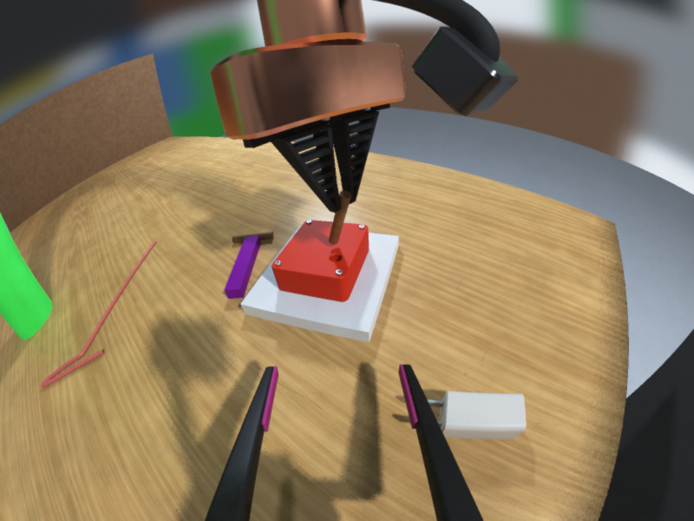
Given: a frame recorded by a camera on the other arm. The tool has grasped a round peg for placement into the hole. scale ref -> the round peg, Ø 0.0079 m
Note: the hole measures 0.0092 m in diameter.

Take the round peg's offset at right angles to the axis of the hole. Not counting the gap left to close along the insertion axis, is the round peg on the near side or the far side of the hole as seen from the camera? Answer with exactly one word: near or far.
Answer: far
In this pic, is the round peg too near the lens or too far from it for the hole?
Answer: Too far
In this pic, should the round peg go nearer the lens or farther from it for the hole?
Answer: Nearer
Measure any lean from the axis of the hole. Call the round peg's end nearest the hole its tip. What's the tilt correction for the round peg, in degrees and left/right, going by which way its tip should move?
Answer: 15° right
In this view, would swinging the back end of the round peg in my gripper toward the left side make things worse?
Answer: No
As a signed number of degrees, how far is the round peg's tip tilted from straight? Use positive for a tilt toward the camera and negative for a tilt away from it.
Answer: -17°
